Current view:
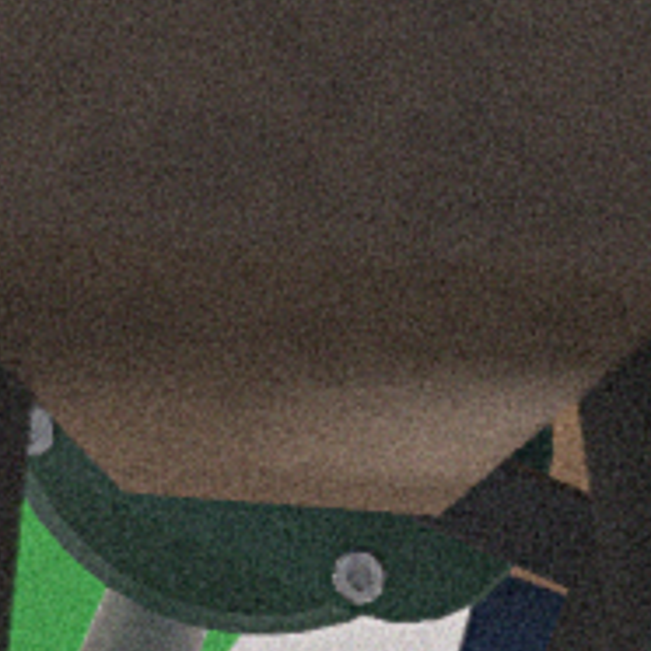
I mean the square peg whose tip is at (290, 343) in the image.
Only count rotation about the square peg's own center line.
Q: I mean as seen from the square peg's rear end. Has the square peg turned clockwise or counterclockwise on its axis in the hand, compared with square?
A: Clockwise
